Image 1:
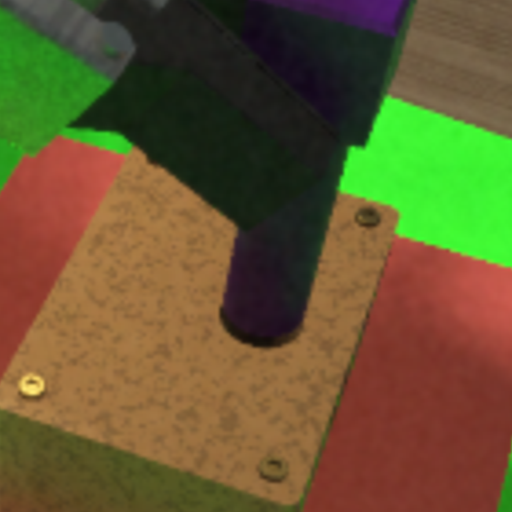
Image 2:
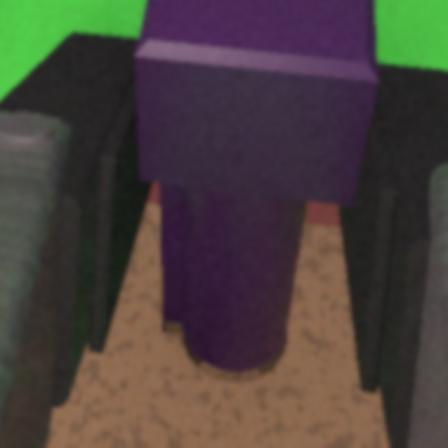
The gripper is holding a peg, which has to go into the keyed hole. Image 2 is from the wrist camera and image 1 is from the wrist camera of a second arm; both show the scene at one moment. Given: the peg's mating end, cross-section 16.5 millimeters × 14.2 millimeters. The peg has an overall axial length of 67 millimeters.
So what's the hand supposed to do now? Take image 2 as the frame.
It's lined up and straight, so guide it straight in.
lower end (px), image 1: (263, 309)
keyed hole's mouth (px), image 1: (261, 316)
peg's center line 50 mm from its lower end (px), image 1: (318, 71)
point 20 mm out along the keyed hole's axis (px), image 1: (280, 232)
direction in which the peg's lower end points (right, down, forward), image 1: [-0.04, 0.63, 0.78]
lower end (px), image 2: (233, 320)
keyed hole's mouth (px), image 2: (233, 326)
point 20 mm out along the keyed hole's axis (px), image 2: (239, 251)
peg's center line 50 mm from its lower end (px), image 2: (253, 89)
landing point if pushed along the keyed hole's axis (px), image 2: (233, 326)
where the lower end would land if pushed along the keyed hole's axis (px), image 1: (261, 316)
